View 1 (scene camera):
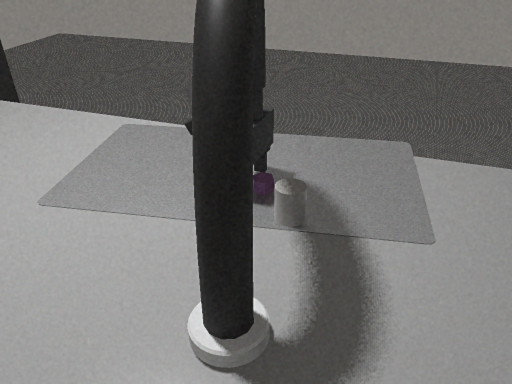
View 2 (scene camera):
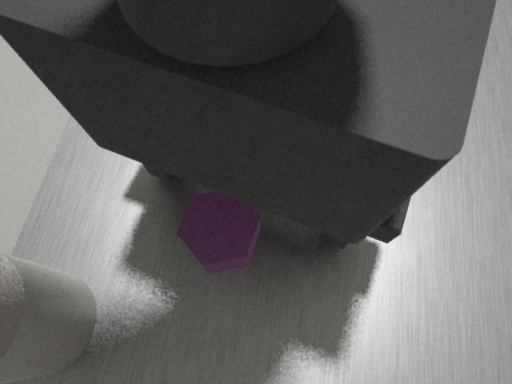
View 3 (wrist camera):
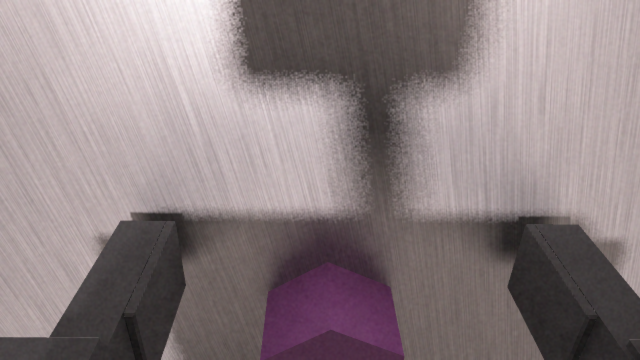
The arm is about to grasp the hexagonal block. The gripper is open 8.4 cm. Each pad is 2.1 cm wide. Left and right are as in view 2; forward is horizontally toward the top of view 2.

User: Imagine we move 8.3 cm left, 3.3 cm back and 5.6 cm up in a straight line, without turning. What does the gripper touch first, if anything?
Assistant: Nothing
